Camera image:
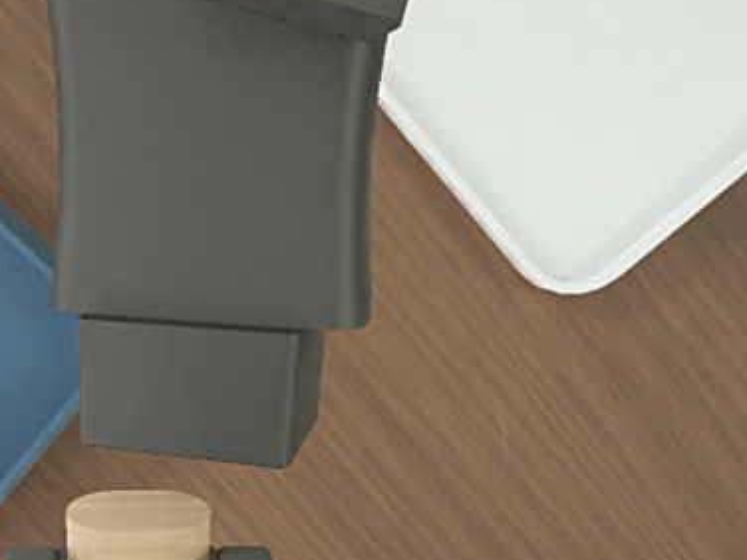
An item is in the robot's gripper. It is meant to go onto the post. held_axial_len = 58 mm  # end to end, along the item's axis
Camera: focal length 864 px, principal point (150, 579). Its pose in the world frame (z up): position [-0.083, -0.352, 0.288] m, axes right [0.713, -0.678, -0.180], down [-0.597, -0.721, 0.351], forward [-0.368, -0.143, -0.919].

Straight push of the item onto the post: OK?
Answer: Not yet. Twist the item 20 degrees counterclockwise, as seen from its rear end. Move the item 8.7 mm left and 1.1 mm toward the camera. Then slide it straight on.

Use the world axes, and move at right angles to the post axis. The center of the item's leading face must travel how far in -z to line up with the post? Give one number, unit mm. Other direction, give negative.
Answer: -2.4

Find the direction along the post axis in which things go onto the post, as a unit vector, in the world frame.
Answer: [-0.70, -0.71, -0.11]

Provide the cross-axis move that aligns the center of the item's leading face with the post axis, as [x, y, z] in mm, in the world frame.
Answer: [-6.2, 5.8, 2.4]

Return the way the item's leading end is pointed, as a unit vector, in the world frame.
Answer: [-0.70, -0.70, -0.12]
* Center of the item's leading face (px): (203, 431)
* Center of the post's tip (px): (138, 509)
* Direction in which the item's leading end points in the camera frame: [0.00, 0.88, 0.47]
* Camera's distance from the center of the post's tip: 12.0 cm
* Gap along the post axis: 11.0 mm
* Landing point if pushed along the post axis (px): (201, 507)
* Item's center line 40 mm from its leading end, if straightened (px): (213, 85)
